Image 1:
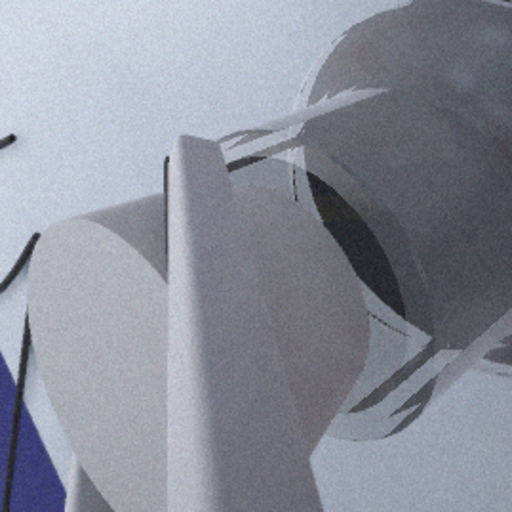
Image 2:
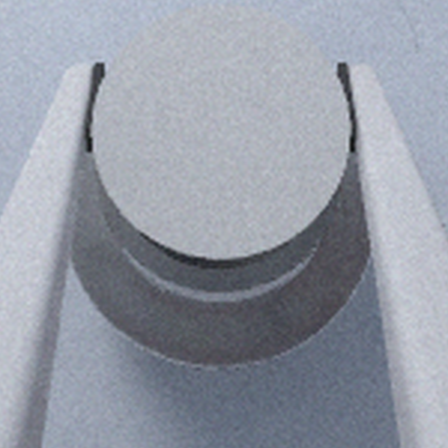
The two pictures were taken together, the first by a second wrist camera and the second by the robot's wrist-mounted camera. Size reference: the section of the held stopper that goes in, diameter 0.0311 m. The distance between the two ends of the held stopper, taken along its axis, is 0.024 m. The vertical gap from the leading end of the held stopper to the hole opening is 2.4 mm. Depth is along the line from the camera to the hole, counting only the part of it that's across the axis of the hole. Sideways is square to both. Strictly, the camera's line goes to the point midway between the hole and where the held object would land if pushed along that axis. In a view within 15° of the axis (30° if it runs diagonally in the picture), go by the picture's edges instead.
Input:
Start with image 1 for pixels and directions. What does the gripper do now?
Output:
It's lined up and straight, so push it straight in.
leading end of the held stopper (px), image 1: x=272, y=289
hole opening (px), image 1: x=284, y=282
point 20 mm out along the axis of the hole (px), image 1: x=164, y=351
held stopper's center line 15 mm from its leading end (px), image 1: x=182, y=341
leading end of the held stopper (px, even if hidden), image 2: x=220, y=160
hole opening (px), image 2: x=219, y=163
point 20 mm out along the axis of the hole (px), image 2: x=220, y=136
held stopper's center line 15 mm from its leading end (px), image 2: x=220, y=141
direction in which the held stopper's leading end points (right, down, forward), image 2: [0.00, 0.30, 0.96]
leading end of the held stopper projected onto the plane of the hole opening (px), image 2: x=220, y=163
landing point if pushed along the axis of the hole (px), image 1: x=284, y=282
